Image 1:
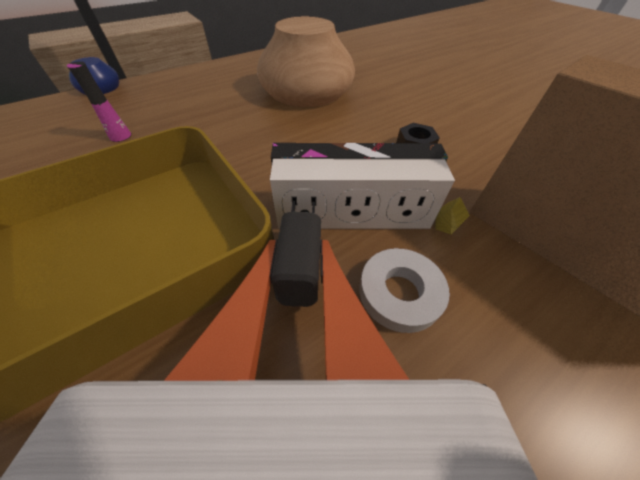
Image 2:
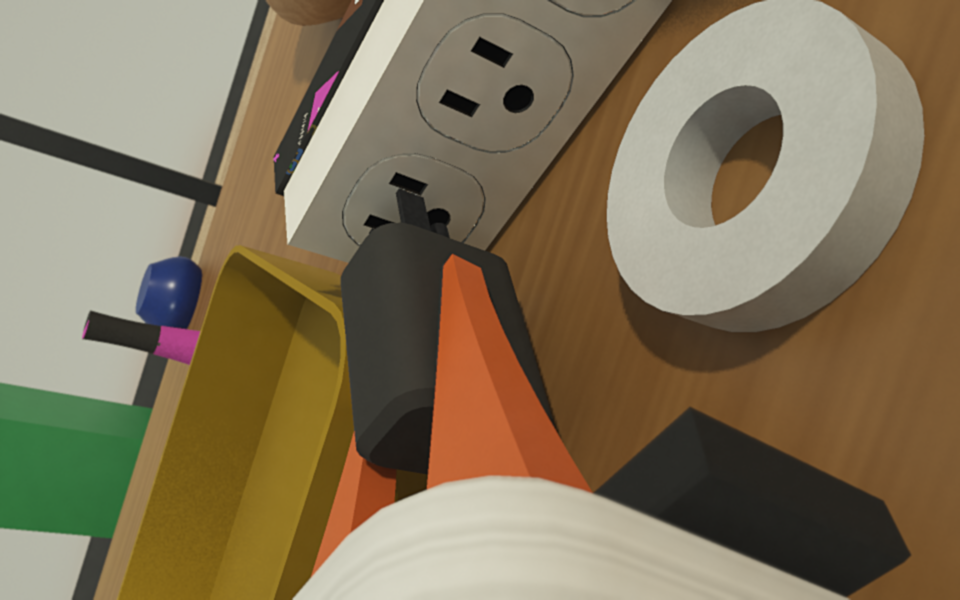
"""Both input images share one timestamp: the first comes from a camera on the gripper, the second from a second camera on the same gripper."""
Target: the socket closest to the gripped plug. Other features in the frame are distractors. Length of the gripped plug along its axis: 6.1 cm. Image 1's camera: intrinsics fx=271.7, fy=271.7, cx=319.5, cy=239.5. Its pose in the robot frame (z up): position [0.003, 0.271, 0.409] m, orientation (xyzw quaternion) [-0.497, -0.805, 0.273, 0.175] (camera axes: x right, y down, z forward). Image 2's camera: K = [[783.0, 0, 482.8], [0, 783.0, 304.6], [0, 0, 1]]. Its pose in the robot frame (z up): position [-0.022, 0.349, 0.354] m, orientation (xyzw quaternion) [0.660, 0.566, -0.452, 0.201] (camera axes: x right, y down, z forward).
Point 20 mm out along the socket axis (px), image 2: (429, 269)
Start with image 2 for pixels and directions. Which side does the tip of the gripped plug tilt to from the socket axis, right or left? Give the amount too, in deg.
Right, 2°
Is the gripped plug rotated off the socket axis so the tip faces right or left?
Right
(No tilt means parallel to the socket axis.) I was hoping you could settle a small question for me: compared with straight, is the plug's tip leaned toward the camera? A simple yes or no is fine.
Yes
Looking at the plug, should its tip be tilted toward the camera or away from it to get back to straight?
away
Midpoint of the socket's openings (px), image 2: (414, 211)
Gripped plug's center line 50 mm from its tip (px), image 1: (297, 276)
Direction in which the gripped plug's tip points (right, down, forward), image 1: [0.04, -0.79, 0.61]
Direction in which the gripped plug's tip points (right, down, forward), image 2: [-0.19, -0.73, 0.66]
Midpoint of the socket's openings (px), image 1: (304, 206)
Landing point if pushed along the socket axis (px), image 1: (304, 206)
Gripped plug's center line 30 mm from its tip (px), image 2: (434, 319)
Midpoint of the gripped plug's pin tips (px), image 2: (415, 221)
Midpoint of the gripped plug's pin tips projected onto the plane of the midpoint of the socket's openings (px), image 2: (412, 211)
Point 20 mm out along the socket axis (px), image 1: (303, 229)
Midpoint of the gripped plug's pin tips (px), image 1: (304, 210)
